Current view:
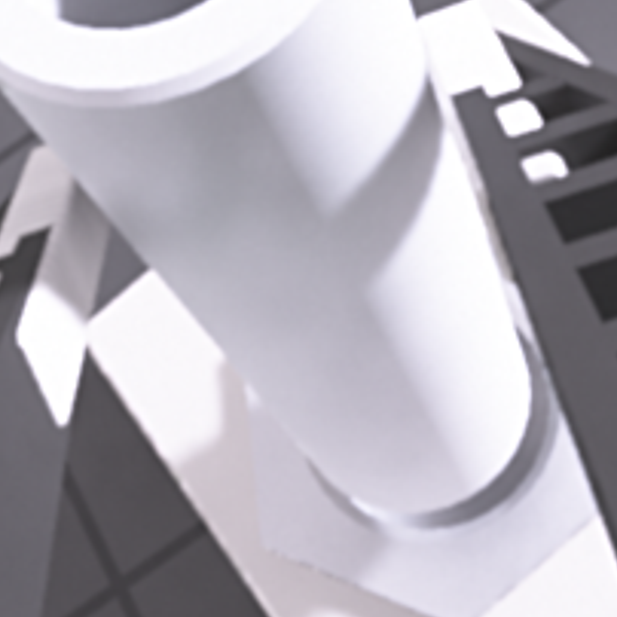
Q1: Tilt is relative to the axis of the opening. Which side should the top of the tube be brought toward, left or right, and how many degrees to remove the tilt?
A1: Left, 5°
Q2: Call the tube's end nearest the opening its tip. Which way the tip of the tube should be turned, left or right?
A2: It should be turned to the right.
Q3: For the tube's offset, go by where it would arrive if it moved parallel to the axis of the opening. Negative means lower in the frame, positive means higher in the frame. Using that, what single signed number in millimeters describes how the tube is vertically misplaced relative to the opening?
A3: -2.0 mm
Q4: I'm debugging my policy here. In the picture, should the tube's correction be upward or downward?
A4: Upward
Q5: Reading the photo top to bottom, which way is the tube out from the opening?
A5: Toward the bottom
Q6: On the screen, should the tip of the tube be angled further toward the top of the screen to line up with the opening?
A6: Yes
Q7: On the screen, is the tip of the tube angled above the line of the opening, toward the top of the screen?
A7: No
